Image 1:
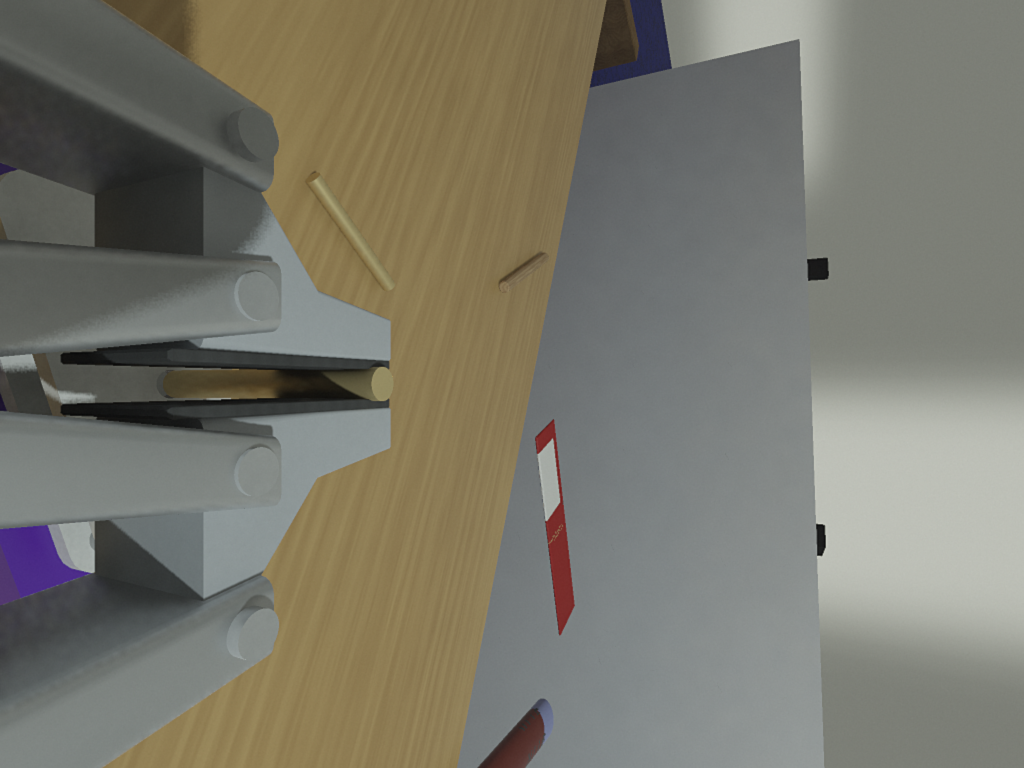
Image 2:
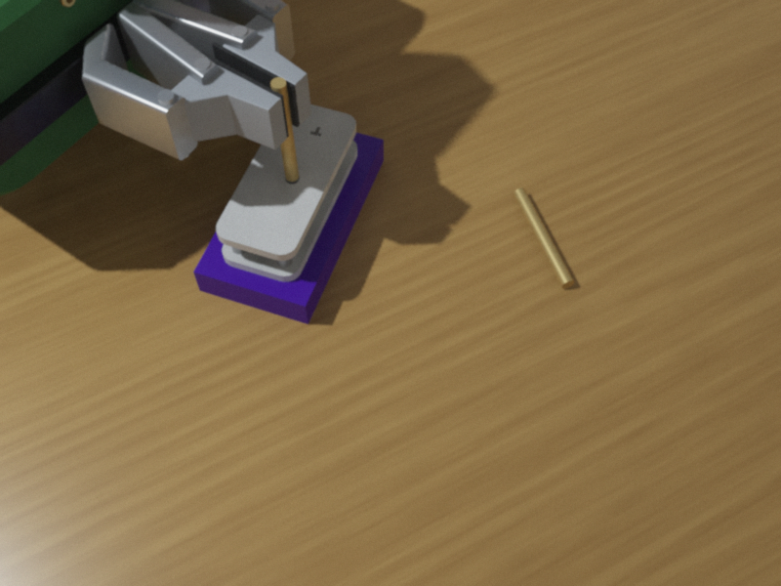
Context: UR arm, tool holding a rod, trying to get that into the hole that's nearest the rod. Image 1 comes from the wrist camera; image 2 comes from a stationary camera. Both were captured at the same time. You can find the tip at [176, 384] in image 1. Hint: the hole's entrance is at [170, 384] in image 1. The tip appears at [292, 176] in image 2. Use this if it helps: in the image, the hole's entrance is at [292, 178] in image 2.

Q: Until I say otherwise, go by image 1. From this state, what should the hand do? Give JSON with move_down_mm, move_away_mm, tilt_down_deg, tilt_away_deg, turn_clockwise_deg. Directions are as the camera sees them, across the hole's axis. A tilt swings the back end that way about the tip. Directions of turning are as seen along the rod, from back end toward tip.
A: {"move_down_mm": 0.0, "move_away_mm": -0.1, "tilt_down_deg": 0, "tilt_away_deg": 0, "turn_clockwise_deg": 0}
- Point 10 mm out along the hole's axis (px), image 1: [213, 384]
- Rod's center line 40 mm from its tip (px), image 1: [378, 383]
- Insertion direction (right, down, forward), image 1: [-0.91, 0.00, 0.42]
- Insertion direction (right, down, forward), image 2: [0.00, 0.53, 0.85]
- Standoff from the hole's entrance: 1 mm
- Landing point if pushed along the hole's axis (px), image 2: [292, 178]
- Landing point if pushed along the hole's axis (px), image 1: [171, 384]
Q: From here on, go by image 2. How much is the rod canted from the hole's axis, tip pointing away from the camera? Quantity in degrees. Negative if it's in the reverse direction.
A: 0
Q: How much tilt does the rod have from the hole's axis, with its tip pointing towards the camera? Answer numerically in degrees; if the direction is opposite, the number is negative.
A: 0
